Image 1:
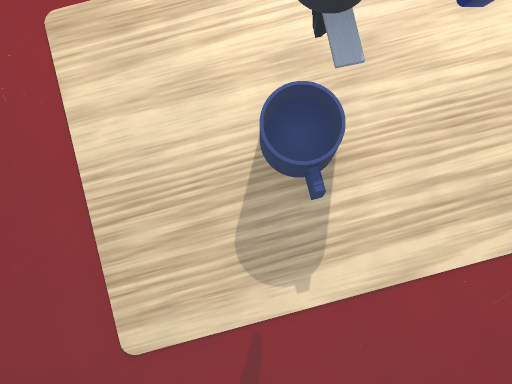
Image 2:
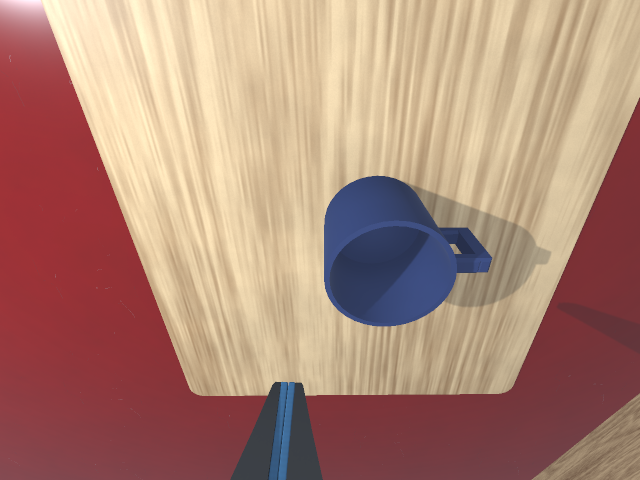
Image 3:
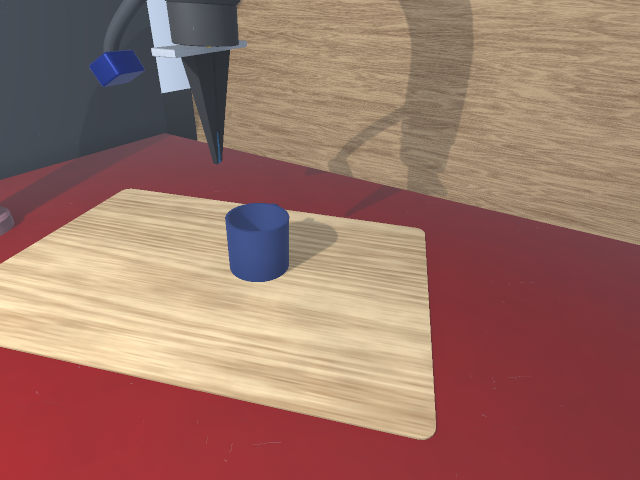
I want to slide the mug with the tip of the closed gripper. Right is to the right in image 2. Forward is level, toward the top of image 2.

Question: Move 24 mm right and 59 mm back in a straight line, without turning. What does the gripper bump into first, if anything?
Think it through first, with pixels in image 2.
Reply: Path of the gripper's tip: (288, 385) to (348, 468)
Height above the table: 166 mm to 166 mm
Nothing is in the way.
Answer: Nothing
